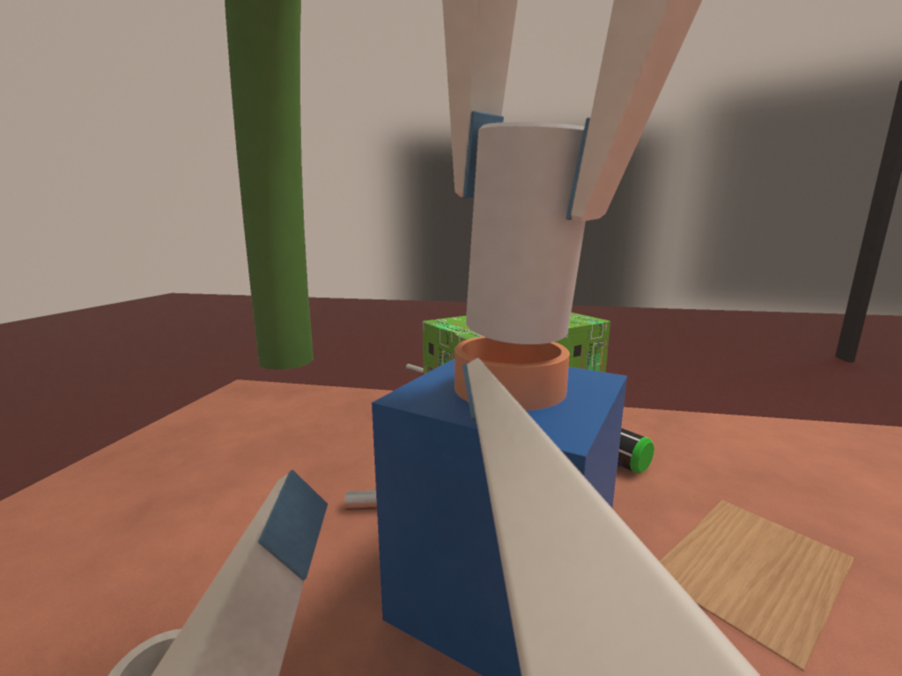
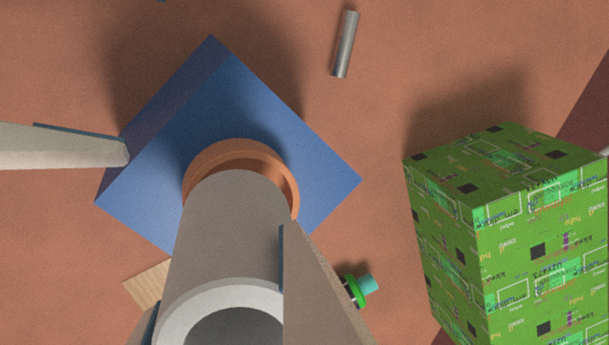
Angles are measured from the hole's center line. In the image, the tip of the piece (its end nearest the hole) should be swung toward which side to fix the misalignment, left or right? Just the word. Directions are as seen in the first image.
right
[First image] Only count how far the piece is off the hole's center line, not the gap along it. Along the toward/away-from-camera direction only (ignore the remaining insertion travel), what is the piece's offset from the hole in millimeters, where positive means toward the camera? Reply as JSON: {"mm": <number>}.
{"mm": 3.4}
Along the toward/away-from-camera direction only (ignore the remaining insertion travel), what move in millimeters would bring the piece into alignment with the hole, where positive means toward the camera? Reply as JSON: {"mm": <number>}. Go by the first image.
{"mm": -3.4}
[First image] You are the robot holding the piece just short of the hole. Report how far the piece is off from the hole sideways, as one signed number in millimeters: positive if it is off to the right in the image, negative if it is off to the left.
+1.6 mm
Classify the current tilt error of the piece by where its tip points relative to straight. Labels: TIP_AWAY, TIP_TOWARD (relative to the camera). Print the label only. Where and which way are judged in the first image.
TIP_AWAY
